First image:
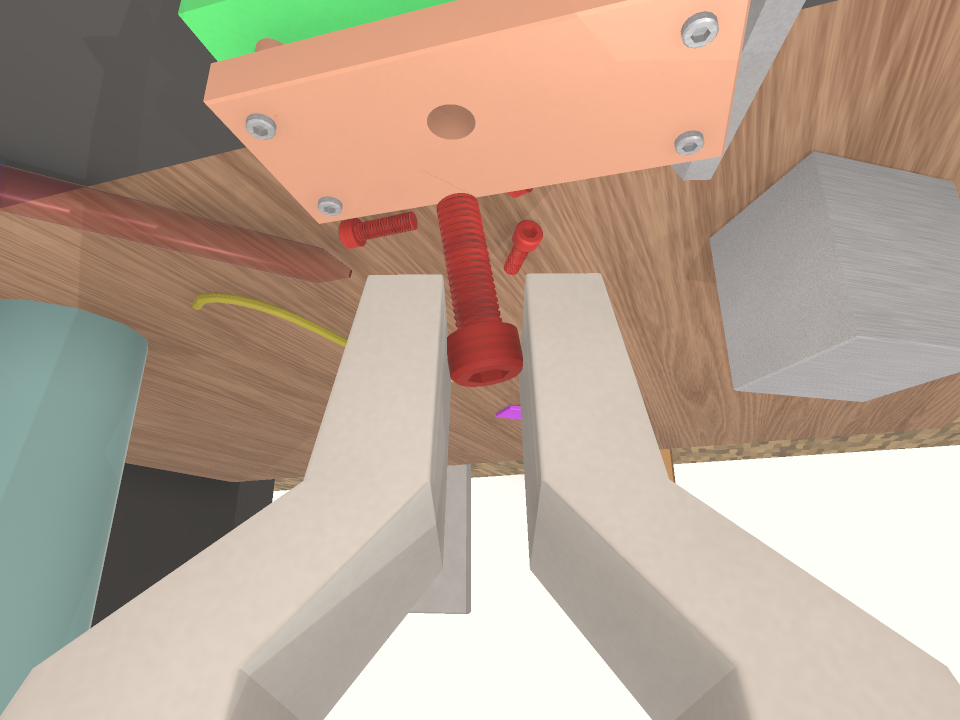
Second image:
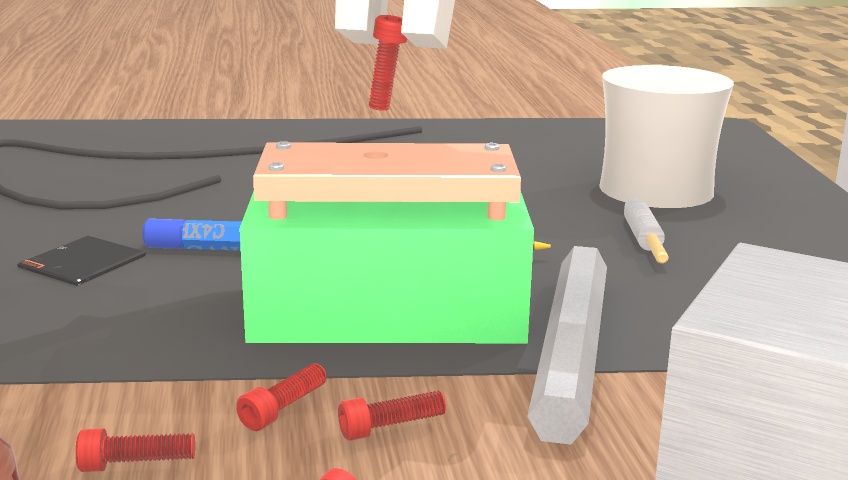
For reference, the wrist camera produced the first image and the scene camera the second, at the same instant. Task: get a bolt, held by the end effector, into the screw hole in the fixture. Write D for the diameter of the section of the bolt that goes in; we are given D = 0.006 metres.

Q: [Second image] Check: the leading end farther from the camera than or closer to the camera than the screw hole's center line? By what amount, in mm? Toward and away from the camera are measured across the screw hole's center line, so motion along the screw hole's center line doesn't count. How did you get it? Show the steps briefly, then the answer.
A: The second image: leading end at (378, 107), screw hole at (375, 155)
The first image: leading end at (457, 205), screw hole at (451, 122)
Let g be the gap along the axis, d the offset away from the second image's camera, and s the offset to the right in the second image
s ≈ 0.9 mm
In the second image it looks 13.1 mm out along the axis: 0.96 g + 0.29 d = 13.1
In the first image it looks 10.4 mm out along the axis: 0.74 g - 0.63 d - 0.22 s = 10.4
Solving: g = 13.8 mm, d = -0.6 mm
=> closer, 0.6 mm
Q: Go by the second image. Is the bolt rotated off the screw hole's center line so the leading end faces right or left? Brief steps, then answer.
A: Leading end at (378, 107)
20 mm back along its center line: (390, 36)
If it were straight, that would be at (378, 34)
The difference has a component of 11.4 px right
At about 3.74 px/mm, that's 11.4 / 3.74 = 3.0 mm
Its rear end leans asin(3.0 / 20) = 9° that way, so its leading end points left
=> left
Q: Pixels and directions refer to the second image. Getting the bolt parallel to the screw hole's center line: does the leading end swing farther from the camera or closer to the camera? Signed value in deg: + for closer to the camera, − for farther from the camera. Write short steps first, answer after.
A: If it were straight, the bolt would be seen about 76° from end-on
It's seen about 72° from end-on
Its rear end leans 76 - 72 = 4° closer to the camera, so its leading end points farther from the camera
=> 4
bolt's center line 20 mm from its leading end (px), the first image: (481, 340)
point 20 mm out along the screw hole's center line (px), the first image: (449, 243)
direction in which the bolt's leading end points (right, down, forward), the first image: [-0.17, -0.93, 0.32]
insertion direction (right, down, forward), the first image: [0.00, -0.94, 0.34]
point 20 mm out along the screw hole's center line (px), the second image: (375, 84)
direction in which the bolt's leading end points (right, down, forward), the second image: [-0.17, 0.89, 0.42]
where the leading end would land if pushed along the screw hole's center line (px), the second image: (378, 155)
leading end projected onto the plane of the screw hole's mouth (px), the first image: (458, 123)
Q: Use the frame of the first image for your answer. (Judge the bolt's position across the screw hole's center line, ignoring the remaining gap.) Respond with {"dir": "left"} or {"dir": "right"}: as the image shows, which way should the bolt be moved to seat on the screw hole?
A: {"dir": "left"}
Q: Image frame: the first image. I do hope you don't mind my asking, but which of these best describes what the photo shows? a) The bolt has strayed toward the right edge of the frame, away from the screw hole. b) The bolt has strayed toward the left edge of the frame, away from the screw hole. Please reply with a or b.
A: a
